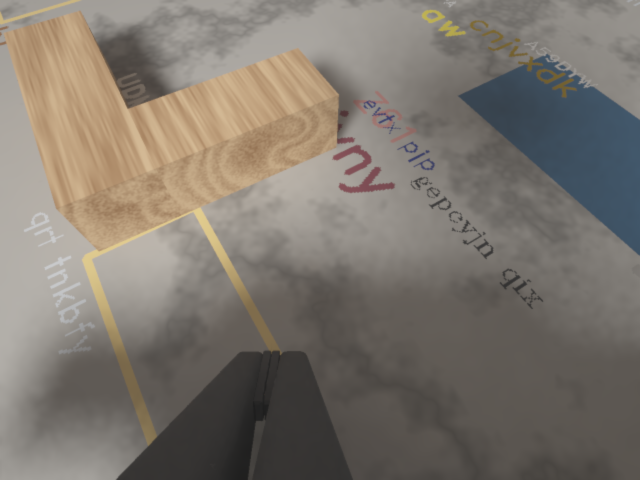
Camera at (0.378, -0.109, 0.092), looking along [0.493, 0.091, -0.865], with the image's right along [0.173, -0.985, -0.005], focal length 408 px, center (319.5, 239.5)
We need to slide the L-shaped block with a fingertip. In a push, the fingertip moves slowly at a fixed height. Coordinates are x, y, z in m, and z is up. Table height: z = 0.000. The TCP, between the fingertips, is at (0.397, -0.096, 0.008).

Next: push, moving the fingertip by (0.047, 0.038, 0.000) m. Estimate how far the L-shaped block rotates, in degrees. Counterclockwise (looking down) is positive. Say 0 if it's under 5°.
0
